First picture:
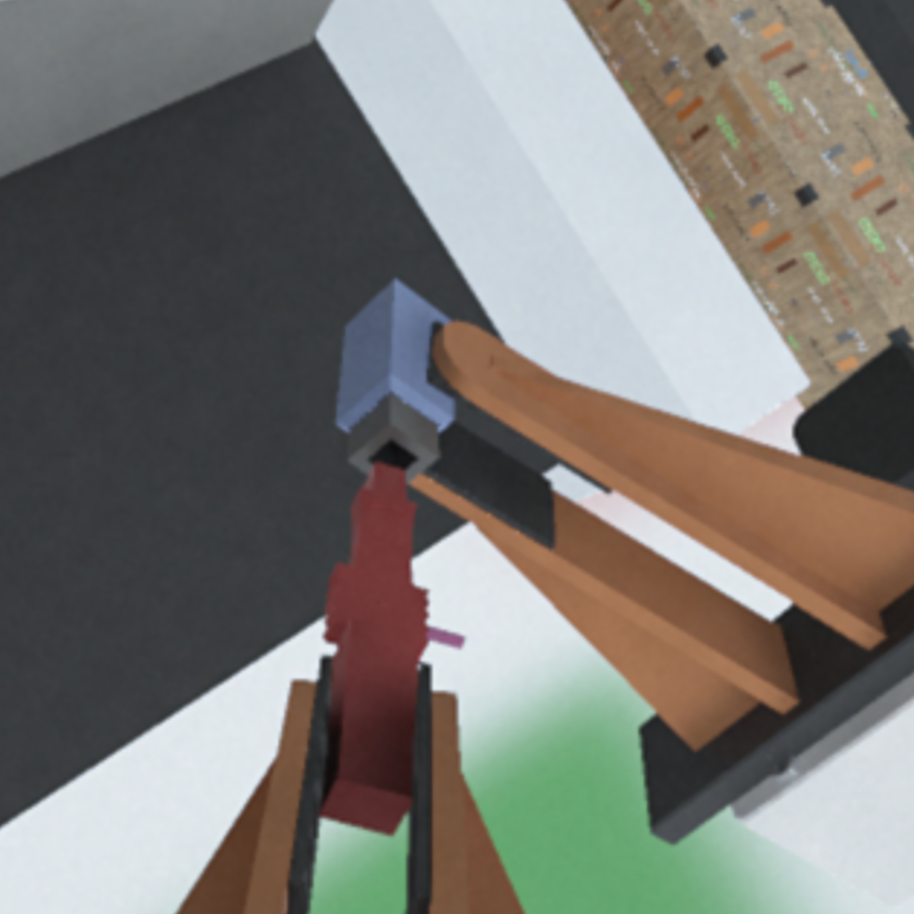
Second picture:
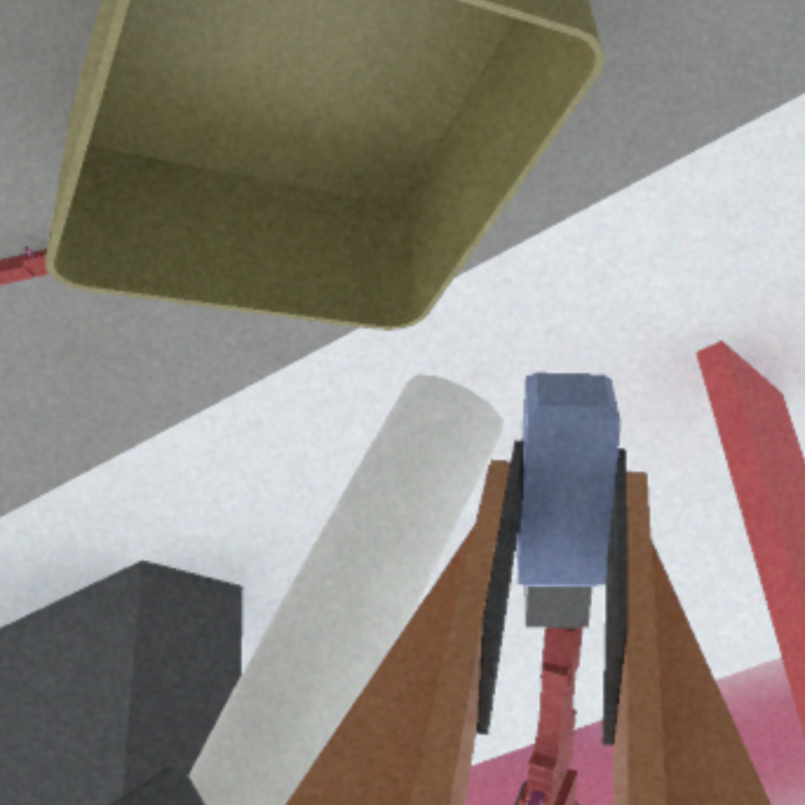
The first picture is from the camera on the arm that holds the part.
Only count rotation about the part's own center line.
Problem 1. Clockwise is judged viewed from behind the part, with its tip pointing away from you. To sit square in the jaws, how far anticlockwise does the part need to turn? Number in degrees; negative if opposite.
16
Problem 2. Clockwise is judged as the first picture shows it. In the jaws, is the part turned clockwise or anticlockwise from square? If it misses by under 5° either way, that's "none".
clockwise
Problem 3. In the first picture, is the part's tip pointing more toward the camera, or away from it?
away
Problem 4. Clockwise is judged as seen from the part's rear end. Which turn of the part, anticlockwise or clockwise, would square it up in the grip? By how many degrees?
anticlockwise, 16°
